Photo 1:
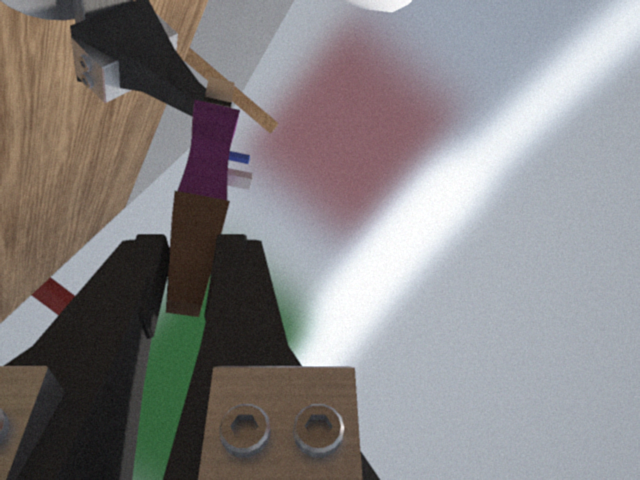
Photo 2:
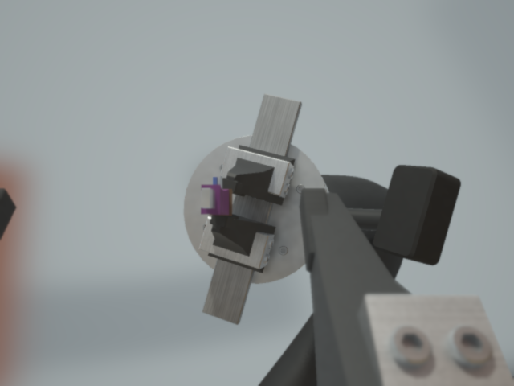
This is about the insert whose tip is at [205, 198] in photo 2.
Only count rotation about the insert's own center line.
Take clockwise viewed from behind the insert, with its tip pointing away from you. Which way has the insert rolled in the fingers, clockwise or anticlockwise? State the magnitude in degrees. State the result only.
Clockwise, 16 degrees
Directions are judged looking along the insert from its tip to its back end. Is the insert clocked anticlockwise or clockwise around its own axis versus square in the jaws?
Anticlockwise
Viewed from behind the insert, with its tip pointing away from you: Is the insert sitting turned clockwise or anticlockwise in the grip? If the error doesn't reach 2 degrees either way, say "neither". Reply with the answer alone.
Clockwise
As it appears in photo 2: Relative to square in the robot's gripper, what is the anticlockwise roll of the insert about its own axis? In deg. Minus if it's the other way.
16
